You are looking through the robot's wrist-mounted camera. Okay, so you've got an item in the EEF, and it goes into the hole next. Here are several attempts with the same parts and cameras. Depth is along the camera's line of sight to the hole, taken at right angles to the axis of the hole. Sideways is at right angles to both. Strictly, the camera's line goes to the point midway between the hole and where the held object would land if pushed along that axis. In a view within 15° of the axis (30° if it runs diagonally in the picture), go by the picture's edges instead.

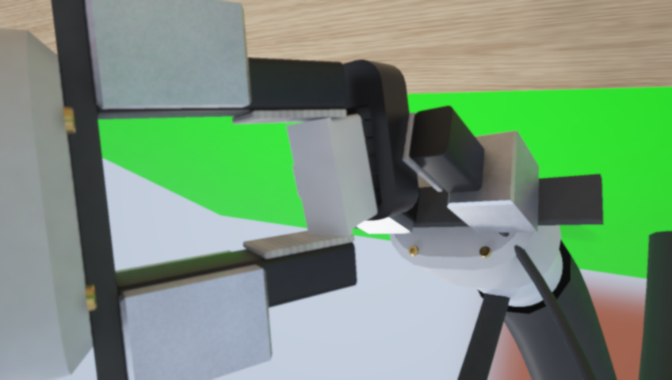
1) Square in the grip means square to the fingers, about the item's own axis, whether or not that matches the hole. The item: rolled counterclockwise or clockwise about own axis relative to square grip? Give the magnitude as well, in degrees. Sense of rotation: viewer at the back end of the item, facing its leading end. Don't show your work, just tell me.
Counterclockwise, 3°

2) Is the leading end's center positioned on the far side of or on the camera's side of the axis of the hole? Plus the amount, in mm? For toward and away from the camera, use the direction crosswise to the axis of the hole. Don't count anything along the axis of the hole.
Far side, 0.5 mm
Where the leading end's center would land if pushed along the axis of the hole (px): (356, 166)

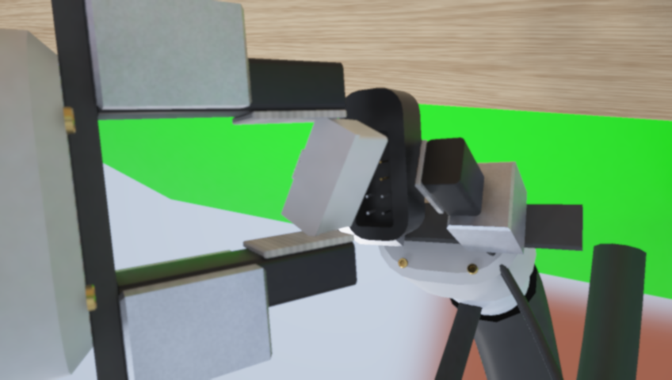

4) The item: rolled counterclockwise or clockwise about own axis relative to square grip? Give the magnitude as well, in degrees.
Clockwise, 29°

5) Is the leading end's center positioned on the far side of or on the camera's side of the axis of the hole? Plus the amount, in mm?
Far side, 0.7 mm
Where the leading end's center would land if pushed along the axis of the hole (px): (367, 171)

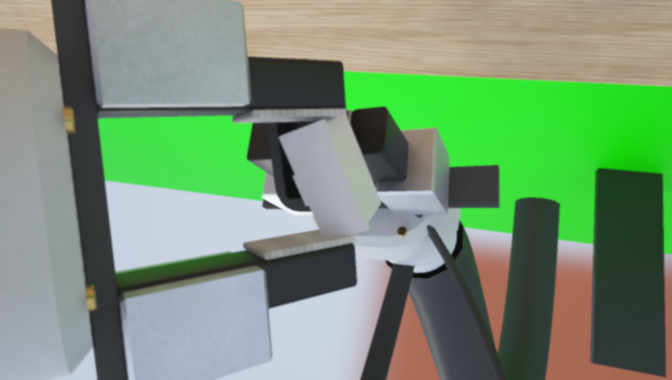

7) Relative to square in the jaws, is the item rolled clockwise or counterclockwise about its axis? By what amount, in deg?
Counterclockwise, 15°

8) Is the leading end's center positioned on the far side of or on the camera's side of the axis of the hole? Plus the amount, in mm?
Camera's side, 16.5 mm
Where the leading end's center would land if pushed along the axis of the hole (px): (348, 163)

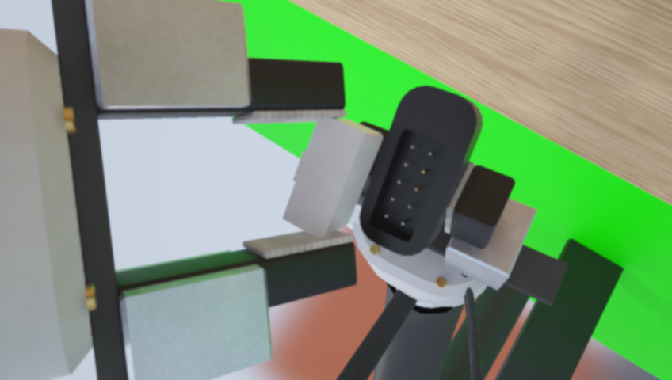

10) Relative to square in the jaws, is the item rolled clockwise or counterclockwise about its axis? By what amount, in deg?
Clockwise, 27°

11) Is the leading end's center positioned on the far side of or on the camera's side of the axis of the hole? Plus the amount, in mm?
Far side, 18.2 mm
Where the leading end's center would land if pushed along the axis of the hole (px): (346, 172)

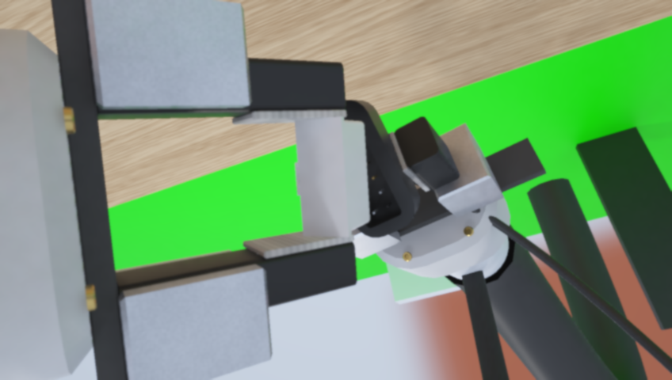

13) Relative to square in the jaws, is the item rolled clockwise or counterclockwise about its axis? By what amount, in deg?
0°
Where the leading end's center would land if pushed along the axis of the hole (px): (362, 165)

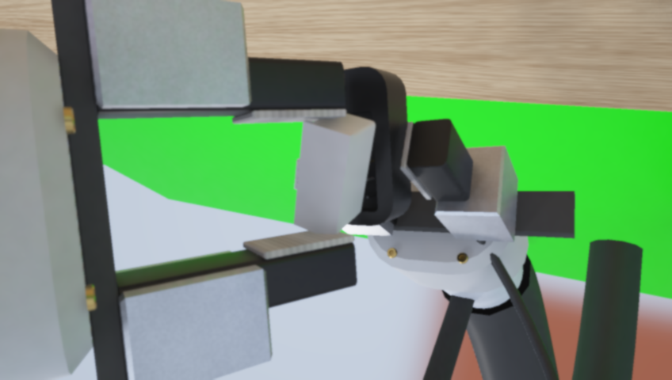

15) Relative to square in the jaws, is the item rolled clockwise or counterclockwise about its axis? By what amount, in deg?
Clockwise, 20°

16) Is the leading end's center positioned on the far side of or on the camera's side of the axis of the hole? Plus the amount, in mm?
Far side, 0.1 mm
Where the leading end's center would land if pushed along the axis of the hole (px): (355, 162)

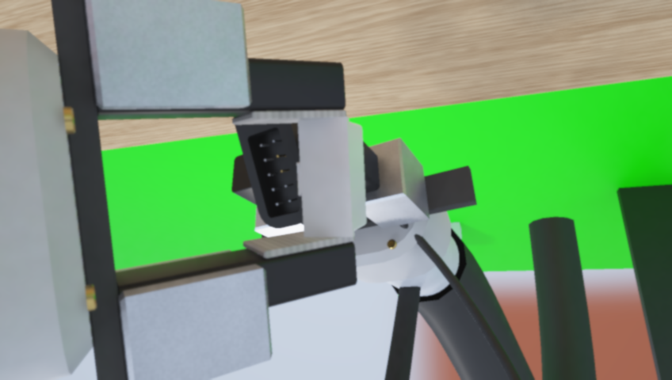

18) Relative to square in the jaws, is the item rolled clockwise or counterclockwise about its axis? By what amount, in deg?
0°

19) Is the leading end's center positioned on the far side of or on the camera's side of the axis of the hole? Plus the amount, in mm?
Camera's side, 34.2 mm
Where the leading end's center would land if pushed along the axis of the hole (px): (356, 172)

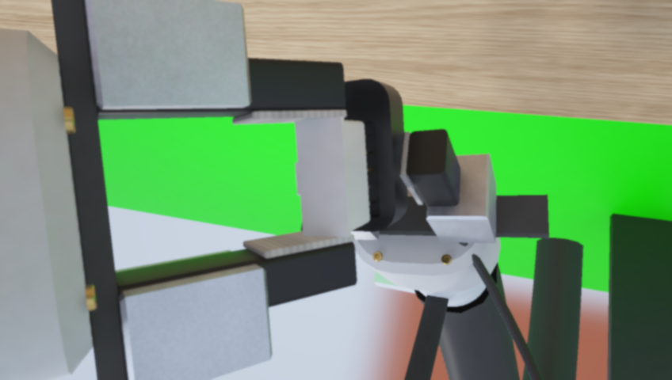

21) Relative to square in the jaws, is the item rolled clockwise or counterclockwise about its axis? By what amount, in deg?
0°

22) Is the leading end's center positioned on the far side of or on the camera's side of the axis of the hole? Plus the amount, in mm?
0.0 mm
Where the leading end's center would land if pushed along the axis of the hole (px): (357, 170)
